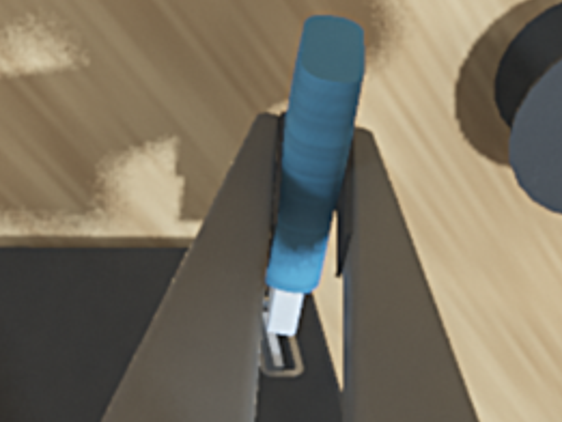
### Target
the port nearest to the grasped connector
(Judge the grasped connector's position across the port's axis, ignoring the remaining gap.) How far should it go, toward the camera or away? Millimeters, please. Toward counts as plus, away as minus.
-0.8 mm
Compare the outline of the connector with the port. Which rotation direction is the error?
Clockwise
